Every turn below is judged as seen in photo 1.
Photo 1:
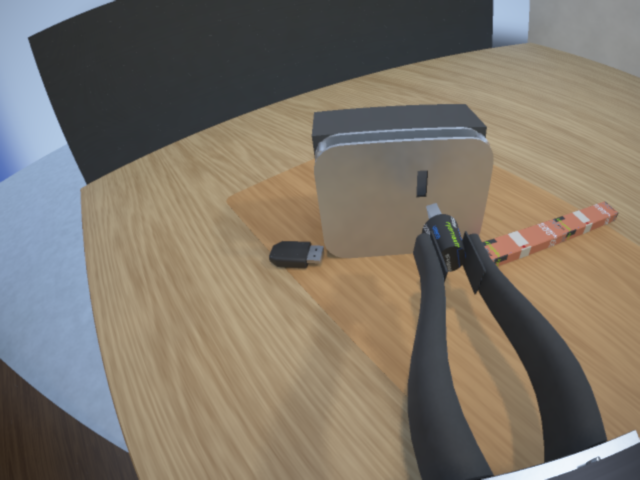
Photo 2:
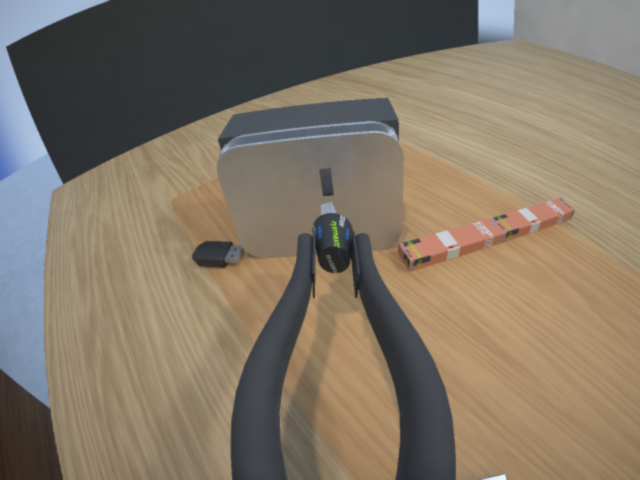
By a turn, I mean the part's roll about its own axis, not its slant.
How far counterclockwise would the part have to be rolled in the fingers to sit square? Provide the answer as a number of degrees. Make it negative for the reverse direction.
-21

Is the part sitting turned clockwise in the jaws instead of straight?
no

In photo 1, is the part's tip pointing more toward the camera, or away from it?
away
